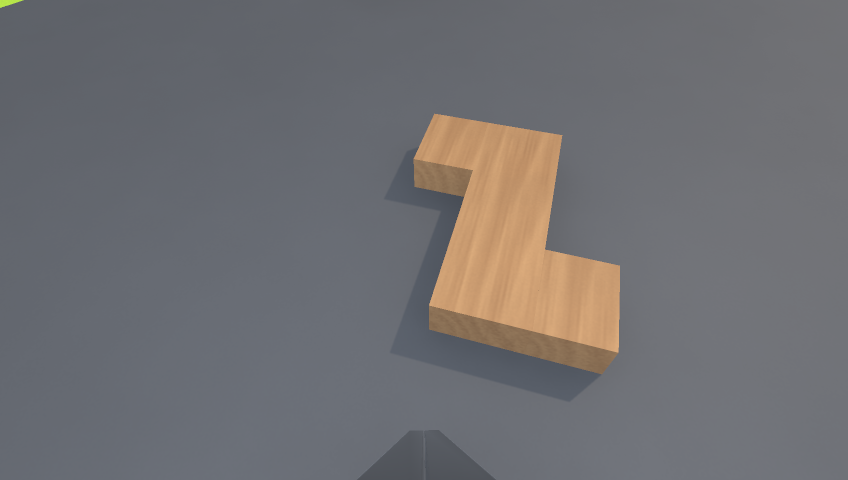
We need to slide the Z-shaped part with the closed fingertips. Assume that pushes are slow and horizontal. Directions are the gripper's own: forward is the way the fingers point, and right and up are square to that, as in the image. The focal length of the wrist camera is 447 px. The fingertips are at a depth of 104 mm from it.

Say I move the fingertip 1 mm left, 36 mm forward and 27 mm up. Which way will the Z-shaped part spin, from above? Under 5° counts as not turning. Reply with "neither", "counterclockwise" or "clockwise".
clockwise

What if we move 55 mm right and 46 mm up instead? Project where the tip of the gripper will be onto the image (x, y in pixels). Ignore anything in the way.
(680, 246)
